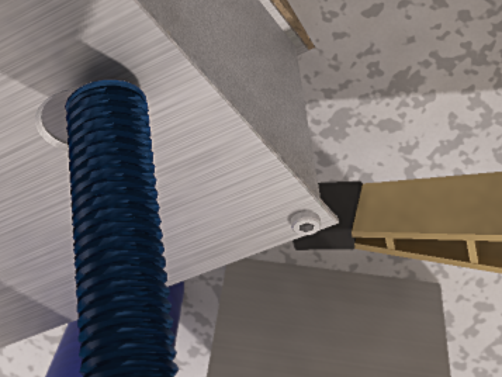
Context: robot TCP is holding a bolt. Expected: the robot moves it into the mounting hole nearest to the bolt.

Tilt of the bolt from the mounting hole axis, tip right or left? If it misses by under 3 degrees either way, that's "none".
left
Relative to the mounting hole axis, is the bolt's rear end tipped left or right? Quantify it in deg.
right, 6 degrees
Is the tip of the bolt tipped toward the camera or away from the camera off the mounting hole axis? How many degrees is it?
toward, 8 degrees
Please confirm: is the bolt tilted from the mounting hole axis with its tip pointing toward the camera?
yes
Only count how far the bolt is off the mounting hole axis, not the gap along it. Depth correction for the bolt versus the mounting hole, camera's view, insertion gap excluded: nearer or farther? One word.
farther
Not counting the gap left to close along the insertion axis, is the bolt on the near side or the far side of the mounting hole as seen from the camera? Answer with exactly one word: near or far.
near
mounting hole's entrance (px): (84, 122)
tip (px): (106, 101)
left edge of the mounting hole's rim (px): (40, 120)
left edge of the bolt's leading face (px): (68, 103)
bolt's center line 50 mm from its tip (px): (128, 359)
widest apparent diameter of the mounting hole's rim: 87 px
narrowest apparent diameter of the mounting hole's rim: 58 px
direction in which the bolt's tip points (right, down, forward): [-0.09, -0.79, 0.60]
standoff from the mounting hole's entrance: 2 mm
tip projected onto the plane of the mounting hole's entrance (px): (106, 92)
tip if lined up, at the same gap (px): (83, 131)
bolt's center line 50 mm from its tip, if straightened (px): (99, 340)
